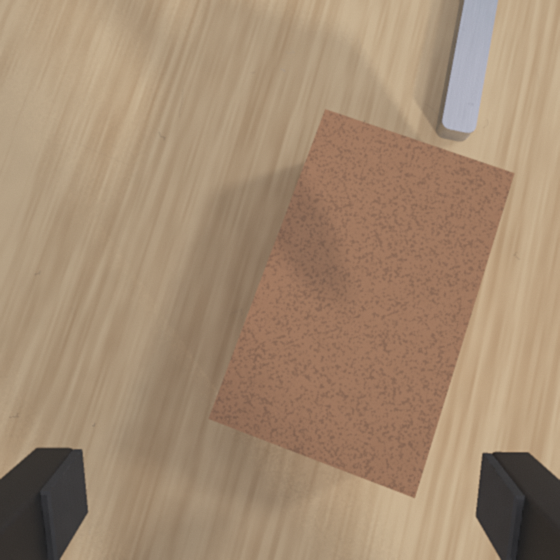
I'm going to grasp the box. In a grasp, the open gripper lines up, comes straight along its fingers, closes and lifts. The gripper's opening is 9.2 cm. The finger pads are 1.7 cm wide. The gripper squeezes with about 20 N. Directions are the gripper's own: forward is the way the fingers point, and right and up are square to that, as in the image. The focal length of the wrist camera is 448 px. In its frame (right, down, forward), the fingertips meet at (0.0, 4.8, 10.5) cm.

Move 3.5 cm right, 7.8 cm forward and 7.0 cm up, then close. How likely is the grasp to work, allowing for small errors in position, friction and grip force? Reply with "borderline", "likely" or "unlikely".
likely

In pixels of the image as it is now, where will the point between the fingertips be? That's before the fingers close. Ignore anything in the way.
(377, 182)

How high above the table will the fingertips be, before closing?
2.3 cm
